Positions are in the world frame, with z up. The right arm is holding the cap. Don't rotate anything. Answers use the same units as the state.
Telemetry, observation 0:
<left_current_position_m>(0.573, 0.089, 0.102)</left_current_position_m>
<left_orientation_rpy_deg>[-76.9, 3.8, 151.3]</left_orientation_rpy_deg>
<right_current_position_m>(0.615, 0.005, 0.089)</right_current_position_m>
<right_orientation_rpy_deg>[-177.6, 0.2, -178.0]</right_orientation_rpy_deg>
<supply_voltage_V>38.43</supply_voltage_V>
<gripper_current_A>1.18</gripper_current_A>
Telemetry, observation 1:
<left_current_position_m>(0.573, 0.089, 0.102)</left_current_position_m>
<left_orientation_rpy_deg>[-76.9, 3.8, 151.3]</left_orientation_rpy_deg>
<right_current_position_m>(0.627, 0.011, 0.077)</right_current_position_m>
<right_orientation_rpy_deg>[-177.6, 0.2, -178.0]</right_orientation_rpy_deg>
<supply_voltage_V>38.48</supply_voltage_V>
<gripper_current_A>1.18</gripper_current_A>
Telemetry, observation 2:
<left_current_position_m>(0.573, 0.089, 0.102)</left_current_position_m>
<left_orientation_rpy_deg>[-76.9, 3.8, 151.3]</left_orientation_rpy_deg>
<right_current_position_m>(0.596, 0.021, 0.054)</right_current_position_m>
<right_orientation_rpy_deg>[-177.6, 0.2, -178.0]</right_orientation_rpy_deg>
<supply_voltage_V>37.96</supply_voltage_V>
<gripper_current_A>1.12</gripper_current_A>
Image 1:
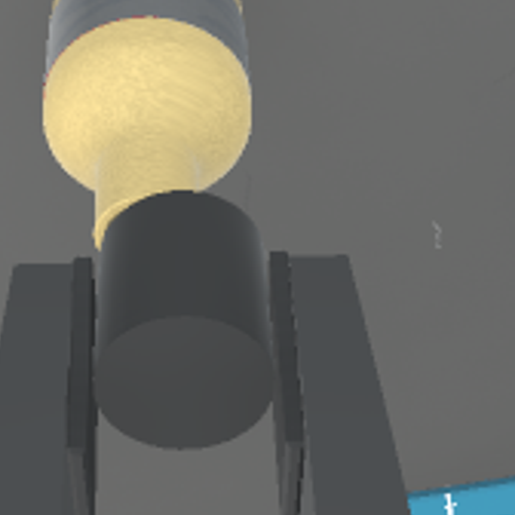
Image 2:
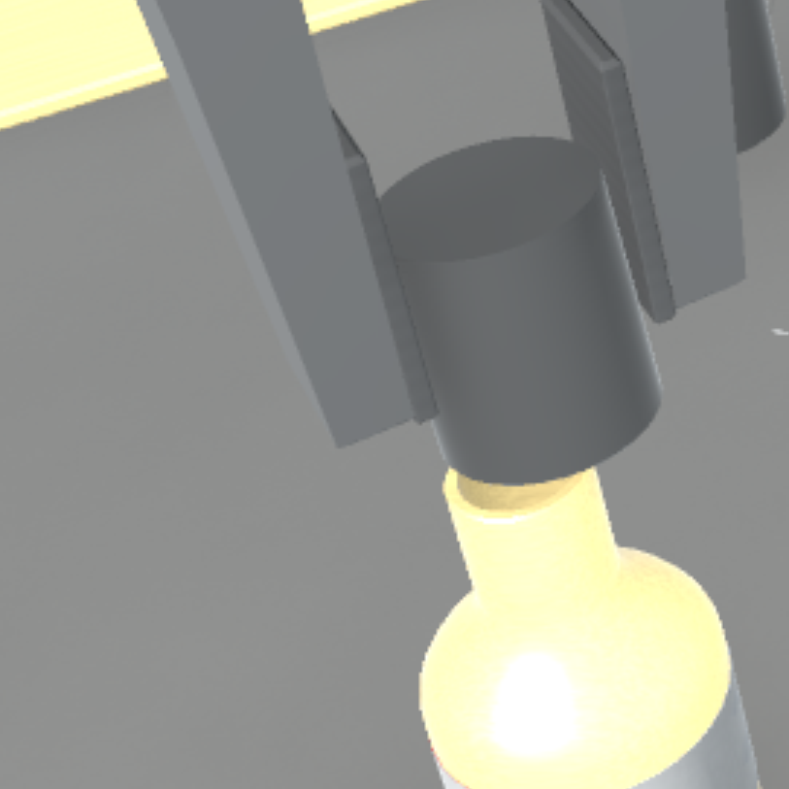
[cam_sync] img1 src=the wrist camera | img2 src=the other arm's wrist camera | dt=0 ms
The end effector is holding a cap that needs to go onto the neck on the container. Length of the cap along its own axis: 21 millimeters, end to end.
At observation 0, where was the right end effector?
(0.615, 0.005, 0.089)
